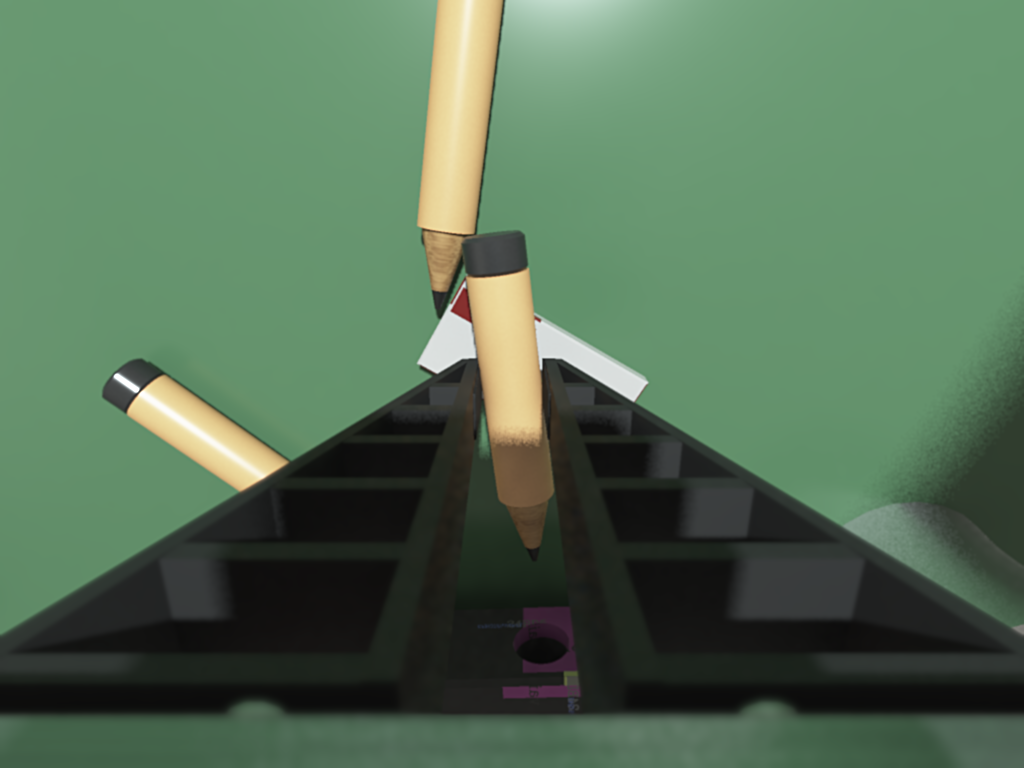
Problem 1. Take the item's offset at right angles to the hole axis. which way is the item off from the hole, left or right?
left
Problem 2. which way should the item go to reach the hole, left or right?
right
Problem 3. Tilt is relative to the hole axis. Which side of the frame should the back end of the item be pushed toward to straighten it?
Right
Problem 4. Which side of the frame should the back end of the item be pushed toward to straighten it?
Right
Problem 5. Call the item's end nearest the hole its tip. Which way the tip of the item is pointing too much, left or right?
It points too much to the right.
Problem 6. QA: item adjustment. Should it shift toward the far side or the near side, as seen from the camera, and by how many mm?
Near side, 1 mm
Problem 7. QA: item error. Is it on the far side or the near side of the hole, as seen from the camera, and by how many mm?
Far side, 1 mm
